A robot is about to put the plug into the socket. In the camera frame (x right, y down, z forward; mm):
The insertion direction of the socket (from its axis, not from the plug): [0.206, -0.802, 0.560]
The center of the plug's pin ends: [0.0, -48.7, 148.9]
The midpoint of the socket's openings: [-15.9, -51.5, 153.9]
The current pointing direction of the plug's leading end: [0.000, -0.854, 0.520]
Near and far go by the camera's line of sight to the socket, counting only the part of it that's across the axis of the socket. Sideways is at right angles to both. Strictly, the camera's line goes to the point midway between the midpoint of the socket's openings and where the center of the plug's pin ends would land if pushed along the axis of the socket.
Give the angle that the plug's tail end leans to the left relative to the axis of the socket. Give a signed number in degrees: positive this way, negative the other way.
-12
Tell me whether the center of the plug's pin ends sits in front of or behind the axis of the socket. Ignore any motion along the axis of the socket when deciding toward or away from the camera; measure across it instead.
in front
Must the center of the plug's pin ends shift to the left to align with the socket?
yes
